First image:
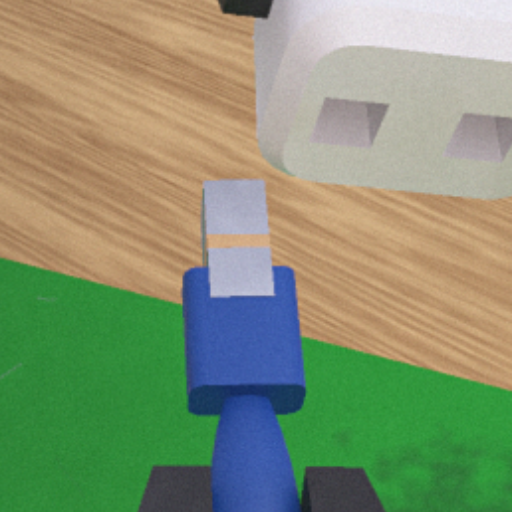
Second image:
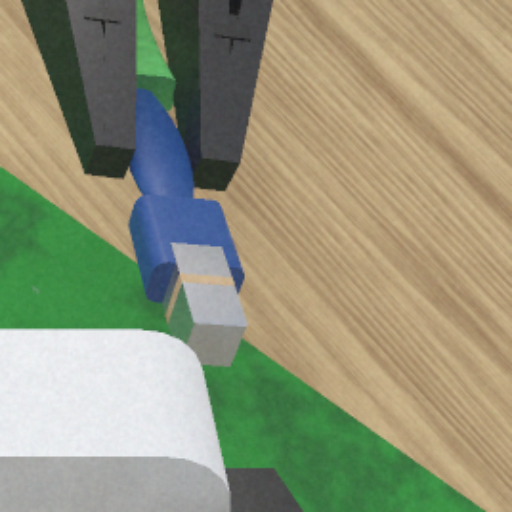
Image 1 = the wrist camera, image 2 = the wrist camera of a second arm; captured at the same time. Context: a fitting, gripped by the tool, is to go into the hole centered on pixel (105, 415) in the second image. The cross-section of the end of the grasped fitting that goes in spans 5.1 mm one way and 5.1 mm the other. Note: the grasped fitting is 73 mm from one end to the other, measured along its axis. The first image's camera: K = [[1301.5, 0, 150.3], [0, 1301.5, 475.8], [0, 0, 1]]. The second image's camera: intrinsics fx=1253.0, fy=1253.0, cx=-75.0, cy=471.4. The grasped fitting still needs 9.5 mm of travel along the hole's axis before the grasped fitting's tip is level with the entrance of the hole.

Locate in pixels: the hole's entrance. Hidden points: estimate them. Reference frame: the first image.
(348, 123)

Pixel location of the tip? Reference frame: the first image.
(231, 198)

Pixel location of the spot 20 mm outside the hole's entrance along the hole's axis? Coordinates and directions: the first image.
(363, 308)

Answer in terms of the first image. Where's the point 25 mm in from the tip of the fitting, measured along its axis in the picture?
(250, 456)

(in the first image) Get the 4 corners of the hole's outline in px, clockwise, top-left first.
(325, 97), (389, 104), (370, 148), (308, 142)

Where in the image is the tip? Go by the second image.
(212, 345)

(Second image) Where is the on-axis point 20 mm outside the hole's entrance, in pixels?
(85, 271)

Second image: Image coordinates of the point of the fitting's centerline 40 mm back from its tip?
(144, 113)

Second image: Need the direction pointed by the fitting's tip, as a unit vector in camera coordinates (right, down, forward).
[0.04, 0.73, -0.68]

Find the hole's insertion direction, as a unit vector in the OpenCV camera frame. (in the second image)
[0.00, 0.73, -0.68]

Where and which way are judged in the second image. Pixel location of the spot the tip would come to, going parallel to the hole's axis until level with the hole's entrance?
(229, 418)

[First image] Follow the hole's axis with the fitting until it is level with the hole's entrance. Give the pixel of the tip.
(229, 113)

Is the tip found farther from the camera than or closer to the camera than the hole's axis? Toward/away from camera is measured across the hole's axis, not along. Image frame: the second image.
Farther

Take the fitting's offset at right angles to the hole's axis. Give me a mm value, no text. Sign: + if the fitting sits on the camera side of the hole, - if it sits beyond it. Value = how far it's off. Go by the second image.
-3.2

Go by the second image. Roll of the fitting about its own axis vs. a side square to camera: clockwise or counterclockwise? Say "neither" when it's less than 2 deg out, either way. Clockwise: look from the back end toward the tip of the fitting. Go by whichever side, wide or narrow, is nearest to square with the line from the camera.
Counterclockwise

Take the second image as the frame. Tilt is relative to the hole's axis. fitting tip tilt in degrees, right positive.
2

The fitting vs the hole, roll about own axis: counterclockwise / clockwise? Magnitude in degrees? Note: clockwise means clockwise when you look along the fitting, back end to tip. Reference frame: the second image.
Counterclockwise, 7 deg

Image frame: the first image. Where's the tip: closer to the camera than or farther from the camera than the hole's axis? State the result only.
Closer

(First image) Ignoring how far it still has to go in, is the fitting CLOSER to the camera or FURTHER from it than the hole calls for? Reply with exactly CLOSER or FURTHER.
CLOSER
